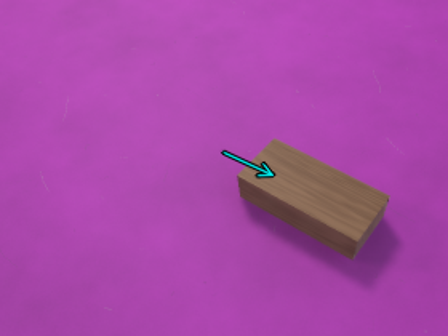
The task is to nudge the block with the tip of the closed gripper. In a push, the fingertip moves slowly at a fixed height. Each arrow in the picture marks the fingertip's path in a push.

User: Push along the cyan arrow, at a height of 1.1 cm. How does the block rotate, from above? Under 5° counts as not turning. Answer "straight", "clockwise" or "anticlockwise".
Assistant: straight
